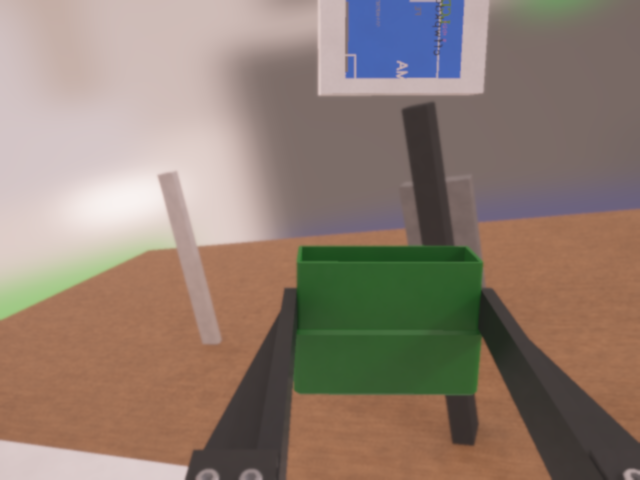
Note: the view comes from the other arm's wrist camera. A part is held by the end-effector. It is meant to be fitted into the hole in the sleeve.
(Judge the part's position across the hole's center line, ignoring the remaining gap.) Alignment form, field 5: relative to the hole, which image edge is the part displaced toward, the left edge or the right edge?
Right edge
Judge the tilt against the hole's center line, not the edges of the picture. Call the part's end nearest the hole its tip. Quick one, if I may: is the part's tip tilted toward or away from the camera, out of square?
Toward
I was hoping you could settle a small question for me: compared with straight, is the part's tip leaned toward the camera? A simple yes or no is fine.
Yes
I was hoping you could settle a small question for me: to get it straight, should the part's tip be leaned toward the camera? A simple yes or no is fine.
No
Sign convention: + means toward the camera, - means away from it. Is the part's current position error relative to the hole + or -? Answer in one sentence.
The error is -.
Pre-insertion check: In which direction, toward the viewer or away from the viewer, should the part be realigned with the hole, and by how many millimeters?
Toward the viewer, 27.1 mm
